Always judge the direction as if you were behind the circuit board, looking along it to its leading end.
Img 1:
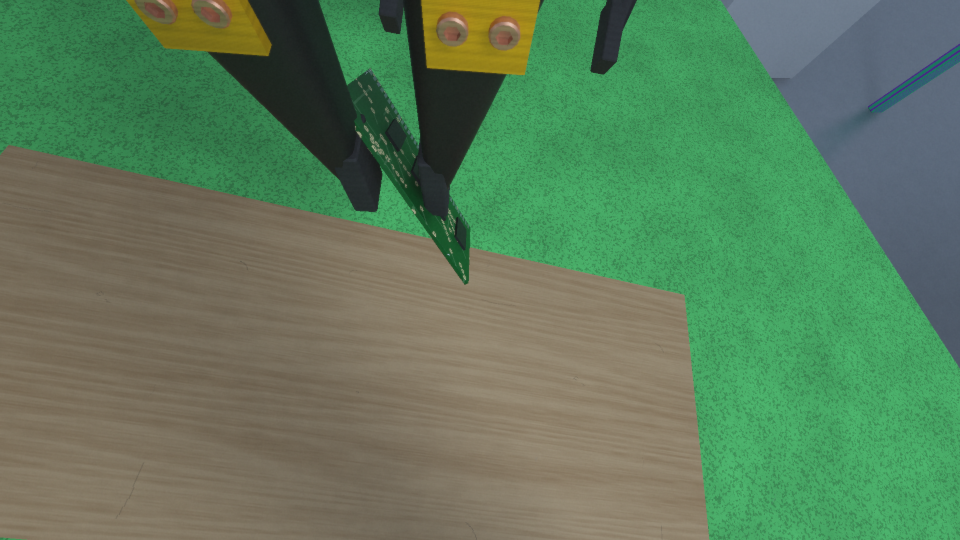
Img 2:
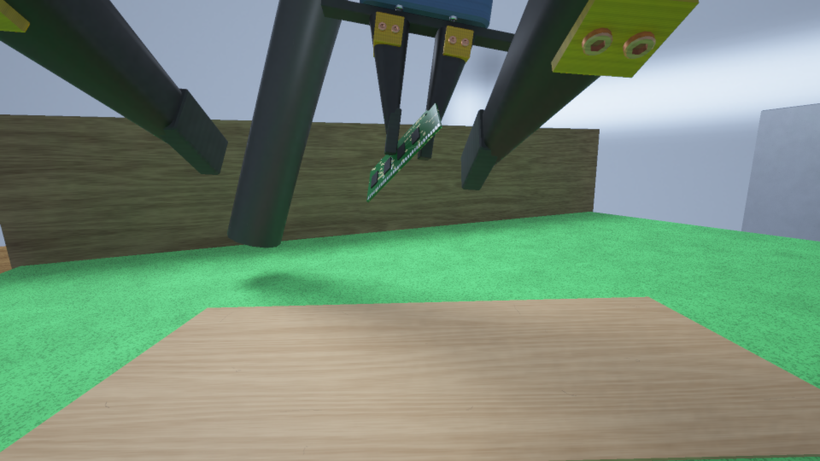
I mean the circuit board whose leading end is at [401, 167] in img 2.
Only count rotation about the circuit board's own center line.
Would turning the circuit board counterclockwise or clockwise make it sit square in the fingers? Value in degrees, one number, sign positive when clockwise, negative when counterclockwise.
+32
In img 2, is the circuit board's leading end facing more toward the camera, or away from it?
toward
